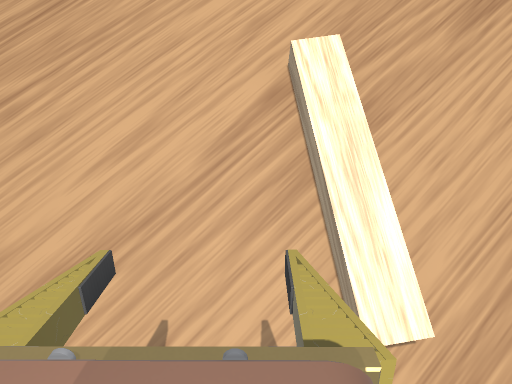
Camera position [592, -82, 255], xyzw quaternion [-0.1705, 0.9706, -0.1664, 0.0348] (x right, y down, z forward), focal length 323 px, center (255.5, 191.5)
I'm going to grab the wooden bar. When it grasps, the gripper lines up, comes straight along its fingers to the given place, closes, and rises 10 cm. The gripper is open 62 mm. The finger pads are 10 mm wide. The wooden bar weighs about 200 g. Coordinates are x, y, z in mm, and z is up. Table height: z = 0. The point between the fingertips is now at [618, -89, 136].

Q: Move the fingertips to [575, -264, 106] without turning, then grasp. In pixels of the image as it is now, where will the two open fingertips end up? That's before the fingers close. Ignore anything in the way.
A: [336, 14] and [440, 13]

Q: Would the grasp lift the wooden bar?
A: No
